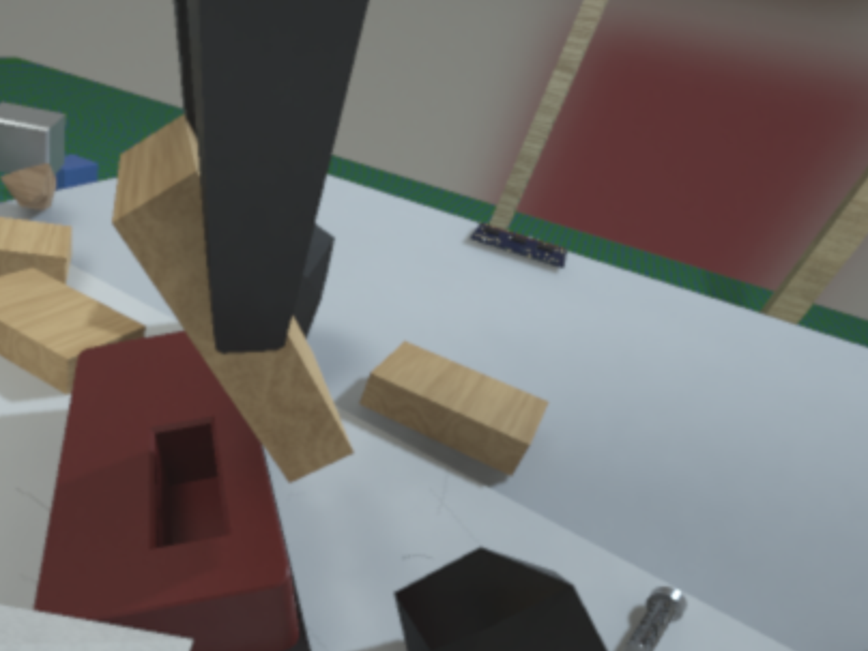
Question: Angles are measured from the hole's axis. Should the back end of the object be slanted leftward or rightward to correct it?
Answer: It should be slanted rightward.
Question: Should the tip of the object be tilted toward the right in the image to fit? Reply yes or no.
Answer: no
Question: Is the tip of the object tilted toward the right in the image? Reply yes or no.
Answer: yes
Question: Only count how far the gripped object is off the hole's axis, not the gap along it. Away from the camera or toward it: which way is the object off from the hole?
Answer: away
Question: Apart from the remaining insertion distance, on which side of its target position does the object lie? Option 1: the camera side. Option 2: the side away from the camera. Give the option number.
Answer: 2
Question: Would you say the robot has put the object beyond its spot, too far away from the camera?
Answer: Yes
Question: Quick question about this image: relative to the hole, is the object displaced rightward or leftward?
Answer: It's displaced rightward.
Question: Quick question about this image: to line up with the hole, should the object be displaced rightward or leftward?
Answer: It should be displaced leftward.
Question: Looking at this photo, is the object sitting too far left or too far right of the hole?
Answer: It's sitting too far right.
